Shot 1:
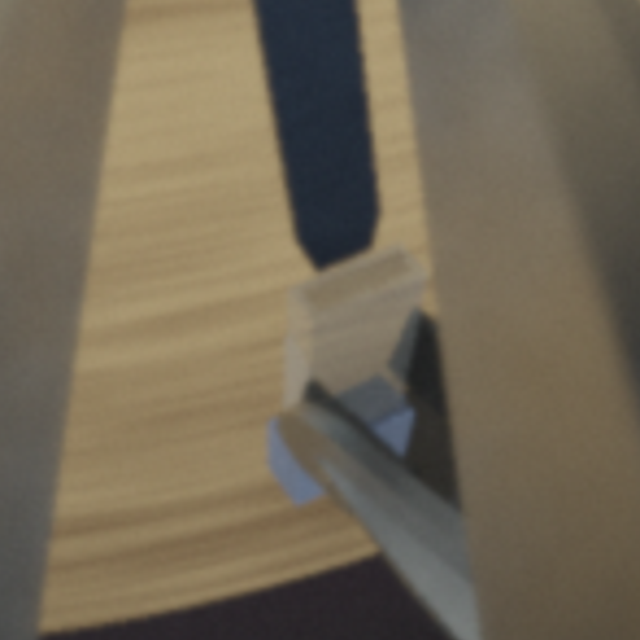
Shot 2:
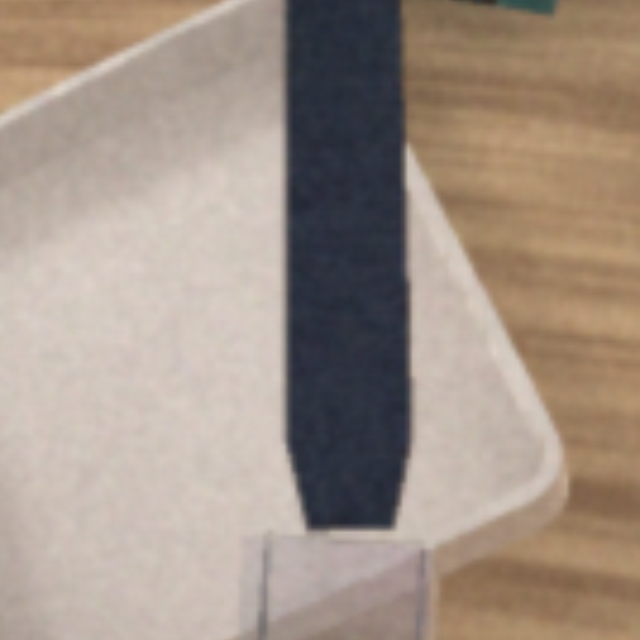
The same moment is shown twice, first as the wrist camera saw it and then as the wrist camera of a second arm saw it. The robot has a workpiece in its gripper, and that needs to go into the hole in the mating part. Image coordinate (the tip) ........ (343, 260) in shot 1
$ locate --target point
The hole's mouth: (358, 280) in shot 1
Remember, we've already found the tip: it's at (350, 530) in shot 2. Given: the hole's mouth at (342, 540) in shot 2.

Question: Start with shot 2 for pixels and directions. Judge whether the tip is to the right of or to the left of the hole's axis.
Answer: right

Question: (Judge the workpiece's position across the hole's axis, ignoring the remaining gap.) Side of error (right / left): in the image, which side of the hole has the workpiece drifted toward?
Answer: Right

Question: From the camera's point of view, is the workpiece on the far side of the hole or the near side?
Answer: The far side

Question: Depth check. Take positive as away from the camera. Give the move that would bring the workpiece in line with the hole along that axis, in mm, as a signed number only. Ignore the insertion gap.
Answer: -3.4

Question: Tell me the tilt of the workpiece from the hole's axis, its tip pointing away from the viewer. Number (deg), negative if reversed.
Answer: -7

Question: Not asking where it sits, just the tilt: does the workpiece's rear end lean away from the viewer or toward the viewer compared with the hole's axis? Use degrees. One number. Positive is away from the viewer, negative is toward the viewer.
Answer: +7

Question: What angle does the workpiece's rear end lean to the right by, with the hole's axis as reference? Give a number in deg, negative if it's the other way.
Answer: -4

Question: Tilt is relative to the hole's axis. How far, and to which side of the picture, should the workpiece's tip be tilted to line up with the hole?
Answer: 4° to the left

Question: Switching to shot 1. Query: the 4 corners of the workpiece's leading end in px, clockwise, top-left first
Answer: (314, 271), (369, 247), (372, 250), (317, 274)

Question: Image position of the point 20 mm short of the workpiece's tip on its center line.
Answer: (330, 170)

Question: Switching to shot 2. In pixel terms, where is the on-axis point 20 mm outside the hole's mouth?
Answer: (353, 306)

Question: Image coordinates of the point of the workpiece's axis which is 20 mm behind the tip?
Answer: (346, 307)

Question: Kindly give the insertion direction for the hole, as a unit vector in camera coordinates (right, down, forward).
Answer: [-0.05, 1.00, -0.08]

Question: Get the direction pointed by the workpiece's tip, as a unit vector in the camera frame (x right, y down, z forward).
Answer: [0.02, 0.98, -0.20]

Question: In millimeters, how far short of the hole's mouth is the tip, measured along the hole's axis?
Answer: 0.5 mm

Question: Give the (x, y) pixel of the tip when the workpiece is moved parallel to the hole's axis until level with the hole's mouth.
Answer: (350, 536)

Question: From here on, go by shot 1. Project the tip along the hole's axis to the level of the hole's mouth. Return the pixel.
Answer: (343, 262)

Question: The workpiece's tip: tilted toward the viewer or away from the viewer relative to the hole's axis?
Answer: toward
